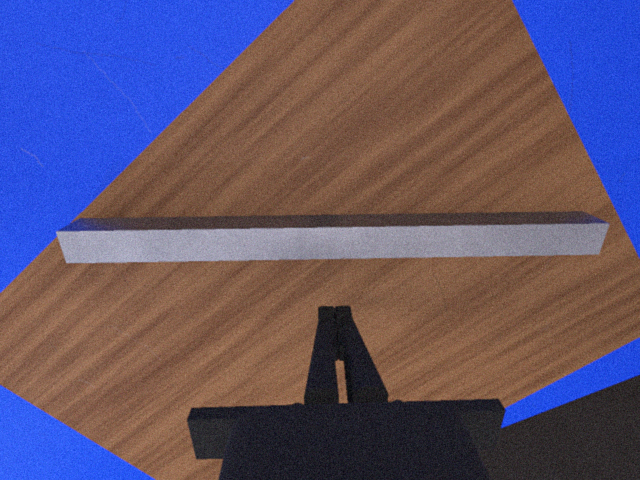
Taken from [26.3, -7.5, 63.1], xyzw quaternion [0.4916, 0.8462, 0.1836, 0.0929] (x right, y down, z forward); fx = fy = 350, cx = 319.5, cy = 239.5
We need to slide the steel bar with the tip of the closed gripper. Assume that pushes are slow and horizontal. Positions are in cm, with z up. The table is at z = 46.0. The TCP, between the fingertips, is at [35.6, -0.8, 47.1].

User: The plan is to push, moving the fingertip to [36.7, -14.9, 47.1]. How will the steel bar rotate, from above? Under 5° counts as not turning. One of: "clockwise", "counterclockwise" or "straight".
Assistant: clockwise
